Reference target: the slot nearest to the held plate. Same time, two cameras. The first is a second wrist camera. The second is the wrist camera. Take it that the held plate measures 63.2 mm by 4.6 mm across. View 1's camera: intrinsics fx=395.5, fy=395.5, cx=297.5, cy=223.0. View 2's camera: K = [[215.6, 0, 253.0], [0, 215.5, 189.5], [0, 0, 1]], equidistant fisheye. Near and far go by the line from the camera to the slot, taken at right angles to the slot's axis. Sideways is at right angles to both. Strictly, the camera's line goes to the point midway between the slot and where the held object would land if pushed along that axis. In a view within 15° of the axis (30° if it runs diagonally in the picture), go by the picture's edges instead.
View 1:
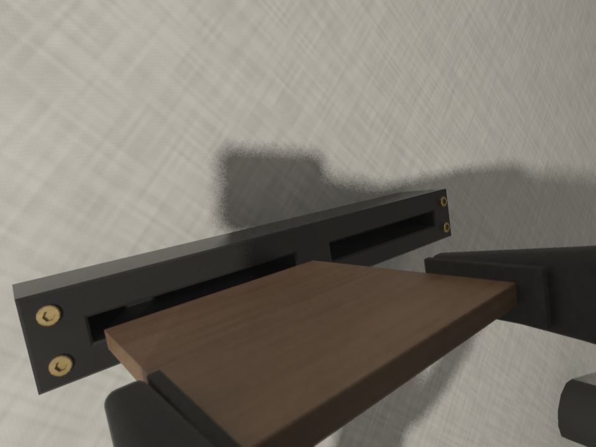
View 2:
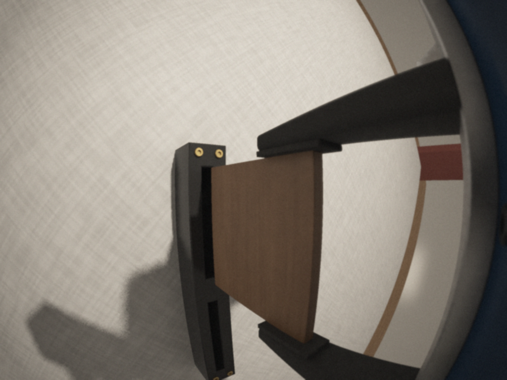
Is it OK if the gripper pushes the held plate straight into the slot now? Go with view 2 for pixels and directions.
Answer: Yes. It's lined up and straight, so guide it straight in.
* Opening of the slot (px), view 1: x=210, y=291
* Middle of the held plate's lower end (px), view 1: x=227, y=296
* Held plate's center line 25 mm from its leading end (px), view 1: x=277, y=312
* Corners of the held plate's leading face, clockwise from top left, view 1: x=103, y=329, x=312, y=260, x=314, y=273, x=108, y=348
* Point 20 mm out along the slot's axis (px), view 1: x=243, y=302
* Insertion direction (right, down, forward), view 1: [-0.60, 0.00, 0.80]
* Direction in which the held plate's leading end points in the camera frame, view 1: [-0.60, 0.00, 0.80]
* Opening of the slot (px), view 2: x=208, y=225
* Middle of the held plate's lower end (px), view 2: x=216, y=228
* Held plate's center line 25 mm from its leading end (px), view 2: x=243, y=237
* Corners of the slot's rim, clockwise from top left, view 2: x=201, y=166, x=212, y=167, x=216, y=277, x=206, y=279
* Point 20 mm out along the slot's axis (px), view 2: x=225, y=230
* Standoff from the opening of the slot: 10.2 mm
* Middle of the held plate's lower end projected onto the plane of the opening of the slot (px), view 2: x=208, y=225
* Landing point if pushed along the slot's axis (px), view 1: x=211, y=291

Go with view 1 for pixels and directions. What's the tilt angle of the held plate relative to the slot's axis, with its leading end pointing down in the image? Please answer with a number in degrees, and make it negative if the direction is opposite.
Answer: 0
